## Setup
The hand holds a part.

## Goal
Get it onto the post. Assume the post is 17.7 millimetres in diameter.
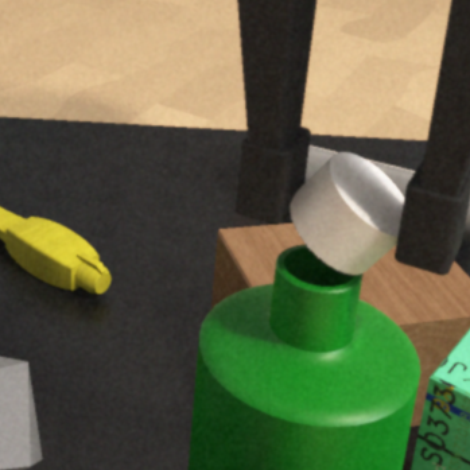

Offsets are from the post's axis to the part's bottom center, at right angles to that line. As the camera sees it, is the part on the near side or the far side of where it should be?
the far side

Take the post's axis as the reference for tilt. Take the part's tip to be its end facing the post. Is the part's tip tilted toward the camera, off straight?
No.

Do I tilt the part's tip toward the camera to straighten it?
Yes.

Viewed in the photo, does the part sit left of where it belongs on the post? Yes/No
No

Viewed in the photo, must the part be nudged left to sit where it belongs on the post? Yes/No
Yes

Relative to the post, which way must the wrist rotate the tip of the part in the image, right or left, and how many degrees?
Right, 32 degrees

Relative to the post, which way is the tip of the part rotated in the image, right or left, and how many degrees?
Left, 32 degrees

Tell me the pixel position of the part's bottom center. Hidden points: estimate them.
[329, 232]

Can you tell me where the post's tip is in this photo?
[319, 266]

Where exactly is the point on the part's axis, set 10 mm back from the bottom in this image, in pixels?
[361, 202]

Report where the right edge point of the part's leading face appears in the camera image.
[369, 260]

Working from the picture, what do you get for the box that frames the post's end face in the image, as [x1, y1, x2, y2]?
[276, 243, 362, 291]

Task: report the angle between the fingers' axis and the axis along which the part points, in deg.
33 degrees

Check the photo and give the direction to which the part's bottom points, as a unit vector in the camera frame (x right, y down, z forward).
[-0.54, 0.68, 0.50]

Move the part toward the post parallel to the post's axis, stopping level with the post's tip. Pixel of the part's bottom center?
[326, 256]
